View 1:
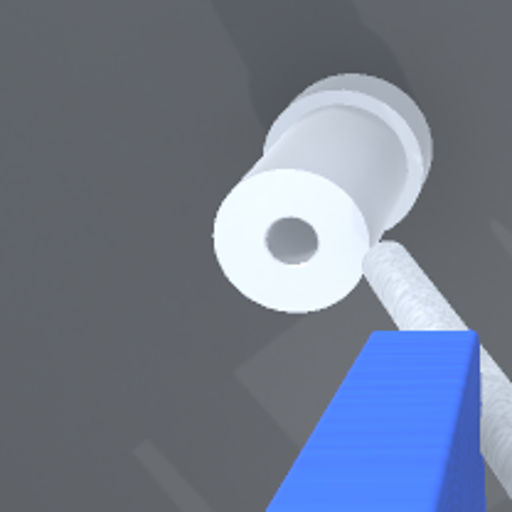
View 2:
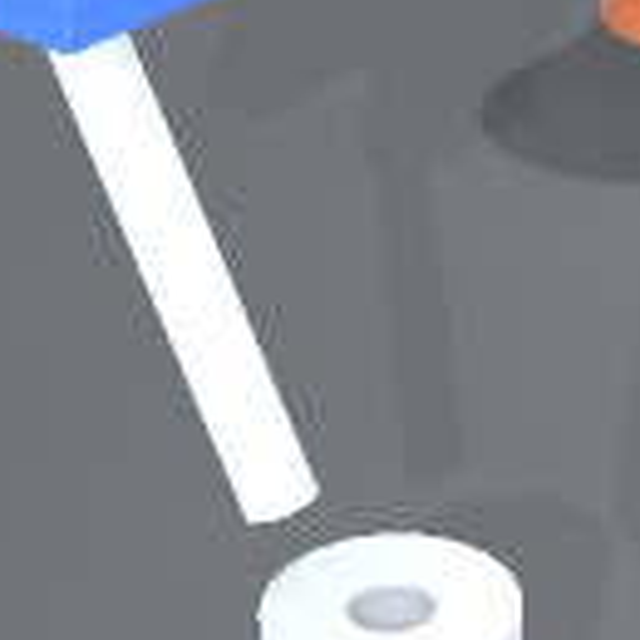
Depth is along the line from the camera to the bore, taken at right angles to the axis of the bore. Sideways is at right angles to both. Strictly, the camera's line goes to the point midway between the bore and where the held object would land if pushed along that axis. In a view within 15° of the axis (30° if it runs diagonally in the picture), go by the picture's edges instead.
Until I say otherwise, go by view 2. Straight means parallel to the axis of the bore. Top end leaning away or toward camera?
away

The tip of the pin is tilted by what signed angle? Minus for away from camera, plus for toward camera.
+17°

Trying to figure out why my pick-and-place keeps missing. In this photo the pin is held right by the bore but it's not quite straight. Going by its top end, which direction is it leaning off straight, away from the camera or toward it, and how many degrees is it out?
Away from the camera, 17°

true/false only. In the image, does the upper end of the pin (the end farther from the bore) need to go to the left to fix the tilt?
false

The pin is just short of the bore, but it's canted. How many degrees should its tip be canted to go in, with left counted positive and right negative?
+18°

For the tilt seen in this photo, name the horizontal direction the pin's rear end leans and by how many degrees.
Left, 18°

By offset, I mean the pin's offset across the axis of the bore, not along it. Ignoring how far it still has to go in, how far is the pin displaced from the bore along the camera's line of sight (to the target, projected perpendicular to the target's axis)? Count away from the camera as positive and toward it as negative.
+8.7 mm

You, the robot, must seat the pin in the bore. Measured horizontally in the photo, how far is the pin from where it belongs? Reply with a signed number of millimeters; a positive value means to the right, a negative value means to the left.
-6.8 mm

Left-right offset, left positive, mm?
6.8 mm
